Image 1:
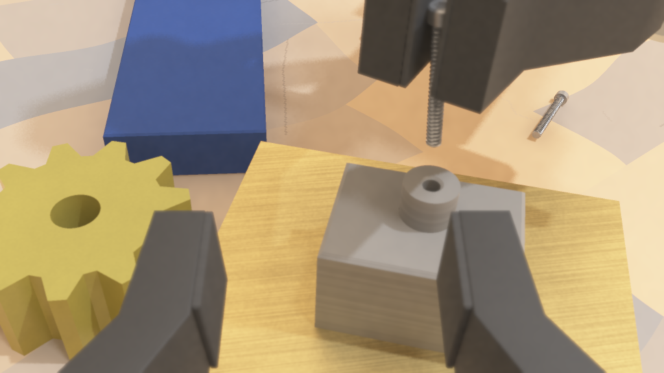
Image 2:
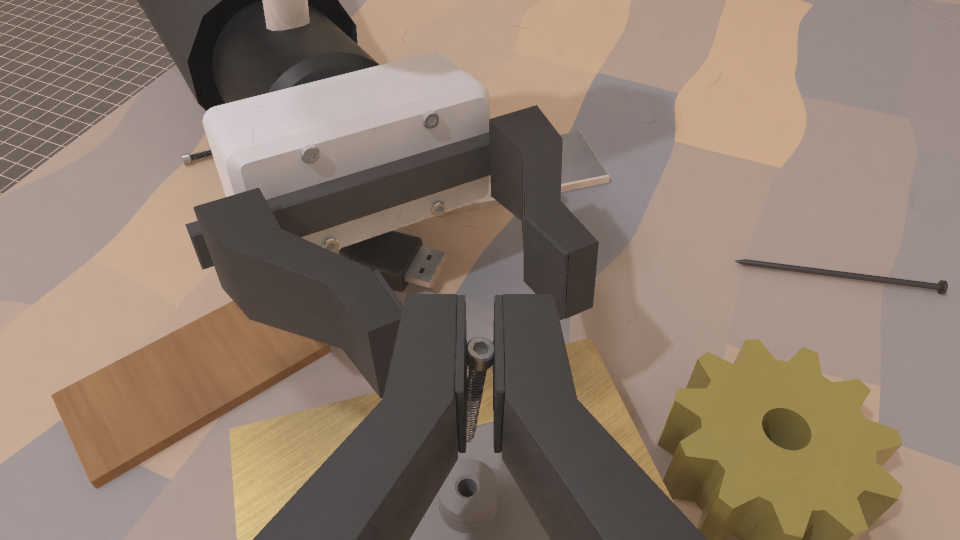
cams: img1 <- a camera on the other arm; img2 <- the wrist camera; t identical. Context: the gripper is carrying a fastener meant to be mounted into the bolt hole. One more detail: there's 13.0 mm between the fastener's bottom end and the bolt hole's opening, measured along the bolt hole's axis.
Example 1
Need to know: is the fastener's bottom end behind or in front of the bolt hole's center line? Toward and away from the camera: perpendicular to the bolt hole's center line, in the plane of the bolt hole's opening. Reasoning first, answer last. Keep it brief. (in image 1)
Image 1: tip at (433, 143), bolt hole at (431, 183)
Image 2: tip at (466, 435), bolt hole at (467, 486)
Let g be the gap along the axis, d the offset away from image 1's camera, and s the offset to the right in image 1
s ≈ -1.0 mm
In image 1 it looks 7.5 mm out along the axis: 0.75 g + 0.66 d = 7.5
In image 2 it looks 8.8 mm out along the axis: 0.42 g - 0.88 d - 0.22 s = 8.8
Solving: g = 13.1 mm, d = -3.5 mm
So: in front
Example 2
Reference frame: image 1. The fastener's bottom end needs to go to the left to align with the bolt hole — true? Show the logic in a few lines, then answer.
Tip at (433, 143), bolt hole at (431, 183)
Gap along the axis ≈ 13.0 mm
Pushed straight in, it lands at (424, 194)
Its miss has a component of 5.2 px to the left
Scale that way ≈ 5.03 px/mm
Offset = 5.2 / 5.03 = 1.0 mm
So: no
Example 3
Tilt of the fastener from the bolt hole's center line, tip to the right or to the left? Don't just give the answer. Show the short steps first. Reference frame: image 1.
Tip at (433, 143)
20 mm back along its center line: (439, 47)
If it were straight, that would be at (450, 50)
The difference has a component of 10.8 px to the left
At about 6.02 px/mm, that's 10.8 / 6.02 = 1.8 mm
Its top leans asin(1.8 / 20) = 5° that way, so its tip points to the right
So: right
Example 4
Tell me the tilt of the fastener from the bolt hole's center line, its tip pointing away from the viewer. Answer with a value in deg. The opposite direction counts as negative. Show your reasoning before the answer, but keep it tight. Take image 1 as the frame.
Tip at (433, 143)
20 mm back along its center line: (439, 47)
If it were straight, that would be at (450, 50)
The difference has a component of 1.8 px away from the viewer
At about 3.08 px/mm, that's 1.8 / 3.08 = 0.6 mm
Its top leans asin(0.6 / 20) = 2° that way, so its tip points toward the viewer
So: -2
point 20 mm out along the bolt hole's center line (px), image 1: (446, 102)
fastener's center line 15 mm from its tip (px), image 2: (473, 391)
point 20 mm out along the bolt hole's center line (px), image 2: (465, 435)
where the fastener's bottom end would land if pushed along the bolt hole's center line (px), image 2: (467, 468)
